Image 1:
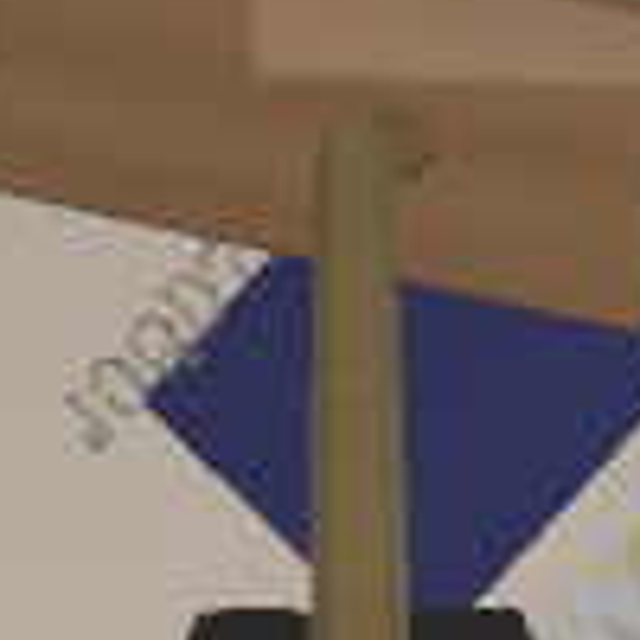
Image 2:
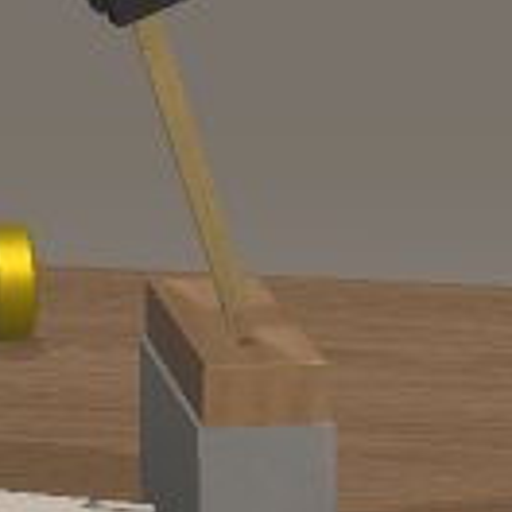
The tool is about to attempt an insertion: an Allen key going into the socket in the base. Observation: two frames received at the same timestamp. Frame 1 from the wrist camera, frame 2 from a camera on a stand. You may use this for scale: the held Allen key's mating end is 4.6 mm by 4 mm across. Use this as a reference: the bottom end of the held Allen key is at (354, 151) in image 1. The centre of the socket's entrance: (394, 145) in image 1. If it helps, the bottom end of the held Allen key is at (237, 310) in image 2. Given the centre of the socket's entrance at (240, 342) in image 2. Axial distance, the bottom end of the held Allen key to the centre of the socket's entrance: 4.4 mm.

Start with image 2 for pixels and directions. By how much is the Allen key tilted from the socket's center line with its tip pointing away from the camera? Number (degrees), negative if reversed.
12.3

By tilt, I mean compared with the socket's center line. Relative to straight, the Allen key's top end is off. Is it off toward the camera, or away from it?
toward

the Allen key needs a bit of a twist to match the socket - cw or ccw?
cw

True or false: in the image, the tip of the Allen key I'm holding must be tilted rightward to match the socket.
False

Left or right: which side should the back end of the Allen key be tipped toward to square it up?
Right

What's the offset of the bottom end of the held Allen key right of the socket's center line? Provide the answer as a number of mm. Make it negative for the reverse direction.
0
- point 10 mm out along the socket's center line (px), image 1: (378, 174)
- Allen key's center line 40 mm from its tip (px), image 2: (162, 72)
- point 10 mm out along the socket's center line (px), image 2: (240, 277)
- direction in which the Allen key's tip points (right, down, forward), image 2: [0.31, 0.81, 0.49]
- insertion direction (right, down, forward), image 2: [0.02, 0.94, 0.34]
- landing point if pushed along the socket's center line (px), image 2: (238, 339)
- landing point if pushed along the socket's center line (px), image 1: (361, 139)
